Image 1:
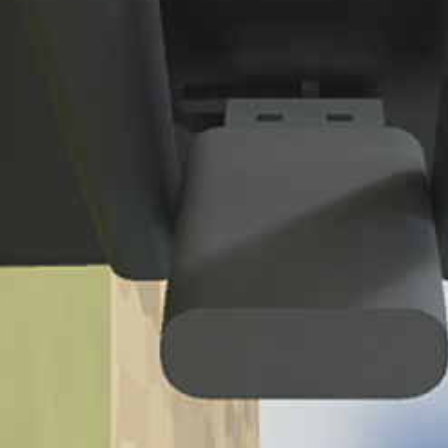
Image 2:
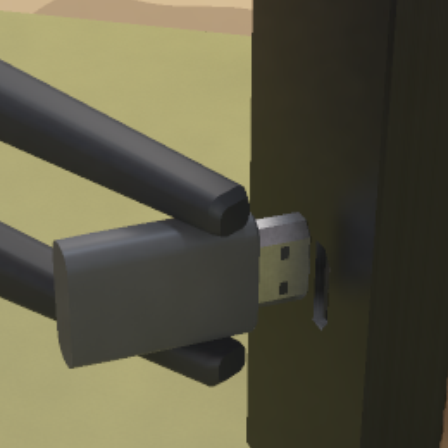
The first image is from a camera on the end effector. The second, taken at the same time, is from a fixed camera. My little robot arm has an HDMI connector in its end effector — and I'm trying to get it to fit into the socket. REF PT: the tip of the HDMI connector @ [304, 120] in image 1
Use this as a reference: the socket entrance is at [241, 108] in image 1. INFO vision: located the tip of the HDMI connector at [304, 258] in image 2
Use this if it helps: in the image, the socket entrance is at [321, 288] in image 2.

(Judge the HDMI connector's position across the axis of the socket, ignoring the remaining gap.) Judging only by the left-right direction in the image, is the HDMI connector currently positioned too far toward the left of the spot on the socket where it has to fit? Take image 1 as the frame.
No
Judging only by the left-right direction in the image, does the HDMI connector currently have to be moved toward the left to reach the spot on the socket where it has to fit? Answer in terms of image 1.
Yes
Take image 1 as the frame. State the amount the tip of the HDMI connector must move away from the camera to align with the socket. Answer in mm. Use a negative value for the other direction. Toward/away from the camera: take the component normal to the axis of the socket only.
0.6
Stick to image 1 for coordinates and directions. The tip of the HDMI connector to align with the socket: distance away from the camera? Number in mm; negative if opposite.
0.6
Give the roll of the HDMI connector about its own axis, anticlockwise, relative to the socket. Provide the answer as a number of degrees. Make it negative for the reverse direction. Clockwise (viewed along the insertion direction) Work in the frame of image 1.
-1
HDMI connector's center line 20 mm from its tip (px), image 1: [304, 226]
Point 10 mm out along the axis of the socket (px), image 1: [236, 156]
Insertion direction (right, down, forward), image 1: [0.00, -0.50, 0.87]
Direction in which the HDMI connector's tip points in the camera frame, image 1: [0.00, -0.50, 0.86]
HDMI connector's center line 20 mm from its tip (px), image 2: [181, 282]
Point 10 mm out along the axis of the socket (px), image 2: [262, 300]
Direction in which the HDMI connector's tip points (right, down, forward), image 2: [0.93, -0.21, 0.29]
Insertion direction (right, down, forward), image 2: [0.94, -0.21, 0.29]
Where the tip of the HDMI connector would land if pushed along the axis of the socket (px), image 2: [322, 255]
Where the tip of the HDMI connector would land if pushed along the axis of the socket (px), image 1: [304, 106]
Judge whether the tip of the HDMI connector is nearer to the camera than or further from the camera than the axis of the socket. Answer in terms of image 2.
Nearer
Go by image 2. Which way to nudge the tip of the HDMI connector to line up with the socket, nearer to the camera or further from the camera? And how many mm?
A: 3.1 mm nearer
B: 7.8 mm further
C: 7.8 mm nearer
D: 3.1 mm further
D
